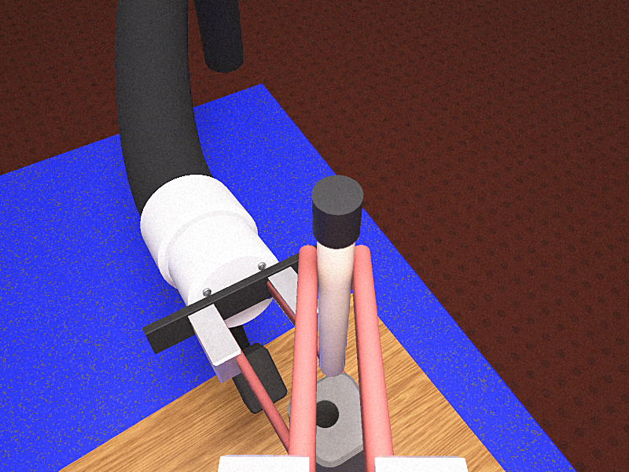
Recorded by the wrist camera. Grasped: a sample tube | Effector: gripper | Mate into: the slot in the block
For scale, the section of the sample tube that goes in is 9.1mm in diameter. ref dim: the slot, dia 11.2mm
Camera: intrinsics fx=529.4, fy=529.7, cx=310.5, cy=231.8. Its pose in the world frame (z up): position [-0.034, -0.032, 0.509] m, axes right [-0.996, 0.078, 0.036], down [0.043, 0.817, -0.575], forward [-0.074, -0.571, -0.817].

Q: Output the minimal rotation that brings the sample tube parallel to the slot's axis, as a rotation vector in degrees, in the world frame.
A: [3, -1, 0]
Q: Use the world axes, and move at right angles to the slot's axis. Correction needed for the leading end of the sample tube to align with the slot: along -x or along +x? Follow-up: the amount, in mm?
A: 2.5 mm +x
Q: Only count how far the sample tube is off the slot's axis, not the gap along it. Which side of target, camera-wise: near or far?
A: Far.
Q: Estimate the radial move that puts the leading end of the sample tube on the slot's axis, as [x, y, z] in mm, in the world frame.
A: [2.5, 4.2, 0.2]
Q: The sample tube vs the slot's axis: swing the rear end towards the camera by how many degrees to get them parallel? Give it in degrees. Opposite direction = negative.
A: -3
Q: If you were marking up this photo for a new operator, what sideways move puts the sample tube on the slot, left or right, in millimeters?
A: Left, 1.8 mm
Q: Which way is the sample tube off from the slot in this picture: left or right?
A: right
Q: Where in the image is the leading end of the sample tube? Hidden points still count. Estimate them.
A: (332, 365)
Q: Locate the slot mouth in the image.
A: (325, 413)
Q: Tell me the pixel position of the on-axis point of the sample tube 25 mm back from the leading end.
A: (332, 335)
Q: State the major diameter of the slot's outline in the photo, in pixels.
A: 28
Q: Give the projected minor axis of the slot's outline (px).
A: 27
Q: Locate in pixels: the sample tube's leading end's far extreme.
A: (332, 354)
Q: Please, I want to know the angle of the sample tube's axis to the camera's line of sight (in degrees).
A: 22
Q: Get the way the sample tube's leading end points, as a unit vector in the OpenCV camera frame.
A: [0.02, 0.58, 0.81]
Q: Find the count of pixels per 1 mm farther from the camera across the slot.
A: 2.5
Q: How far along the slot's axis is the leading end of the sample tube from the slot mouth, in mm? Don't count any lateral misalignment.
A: 36.3 mm
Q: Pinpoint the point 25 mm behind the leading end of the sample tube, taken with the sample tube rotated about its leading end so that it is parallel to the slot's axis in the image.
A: (333, 332)
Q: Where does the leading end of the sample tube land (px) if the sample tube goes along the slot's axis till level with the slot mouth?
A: (330, 403)
